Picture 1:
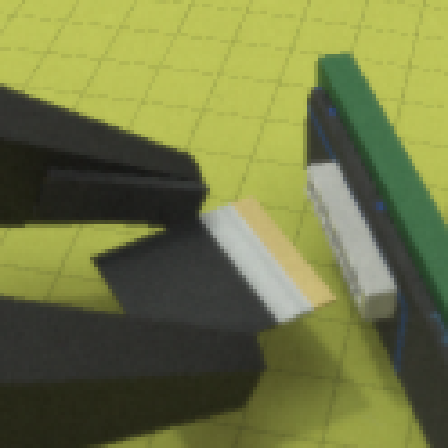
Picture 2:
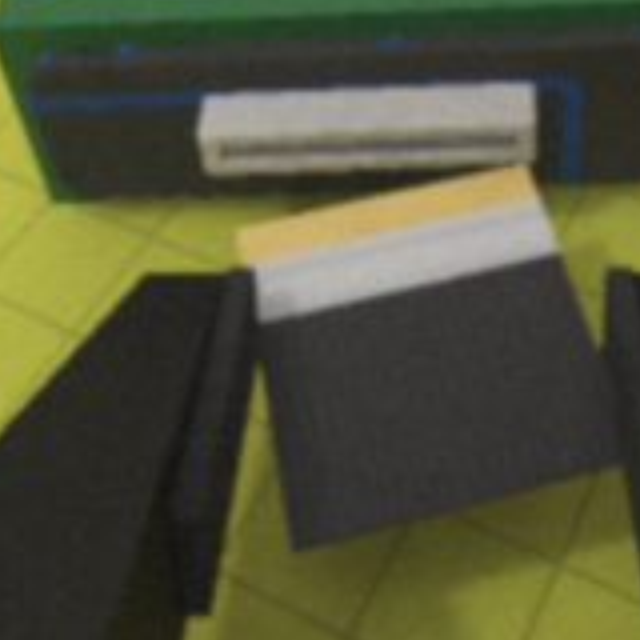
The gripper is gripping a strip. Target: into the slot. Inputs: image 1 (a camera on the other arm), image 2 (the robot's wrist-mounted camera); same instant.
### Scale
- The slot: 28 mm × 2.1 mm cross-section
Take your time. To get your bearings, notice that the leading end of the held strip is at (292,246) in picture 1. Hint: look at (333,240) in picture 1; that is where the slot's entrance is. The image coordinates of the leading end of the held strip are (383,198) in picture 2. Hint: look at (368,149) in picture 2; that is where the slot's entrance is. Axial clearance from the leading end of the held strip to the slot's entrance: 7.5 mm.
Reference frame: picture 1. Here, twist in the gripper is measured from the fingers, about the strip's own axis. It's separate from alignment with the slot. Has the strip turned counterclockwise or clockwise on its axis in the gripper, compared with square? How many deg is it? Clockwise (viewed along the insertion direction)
Counterclockwise, 2°
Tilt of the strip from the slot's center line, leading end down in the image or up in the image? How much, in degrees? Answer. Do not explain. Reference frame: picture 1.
Up, 11°
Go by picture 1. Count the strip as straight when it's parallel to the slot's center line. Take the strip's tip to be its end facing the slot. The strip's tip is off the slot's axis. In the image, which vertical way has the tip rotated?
Up
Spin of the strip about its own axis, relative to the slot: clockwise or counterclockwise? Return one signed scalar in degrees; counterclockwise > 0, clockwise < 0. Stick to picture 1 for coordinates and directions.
-1
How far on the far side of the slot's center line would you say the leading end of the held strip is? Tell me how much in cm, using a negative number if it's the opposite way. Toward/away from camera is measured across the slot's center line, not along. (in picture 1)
-0.26
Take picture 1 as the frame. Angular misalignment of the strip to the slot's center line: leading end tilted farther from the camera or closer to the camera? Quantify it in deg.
Farther, 9°
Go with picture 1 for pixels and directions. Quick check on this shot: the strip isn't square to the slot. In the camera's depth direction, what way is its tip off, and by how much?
Away from the camera, 9°
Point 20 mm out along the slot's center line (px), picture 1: (213,261)
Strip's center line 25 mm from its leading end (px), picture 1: (149,302)
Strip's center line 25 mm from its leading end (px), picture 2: (455,452)
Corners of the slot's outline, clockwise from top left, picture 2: (221,148), (515,136), (515,151), (224,162)
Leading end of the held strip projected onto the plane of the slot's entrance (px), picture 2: (385,135)
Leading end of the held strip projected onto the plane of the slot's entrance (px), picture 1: (337,239)
